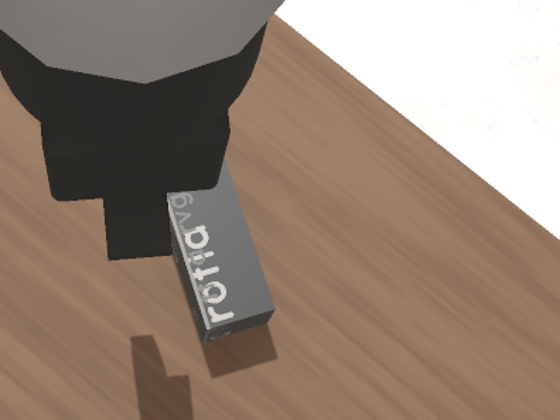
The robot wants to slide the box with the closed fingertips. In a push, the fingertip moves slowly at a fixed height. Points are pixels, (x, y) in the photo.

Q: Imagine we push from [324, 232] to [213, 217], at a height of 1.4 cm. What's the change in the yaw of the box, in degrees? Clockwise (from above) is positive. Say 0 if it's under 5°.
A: -25
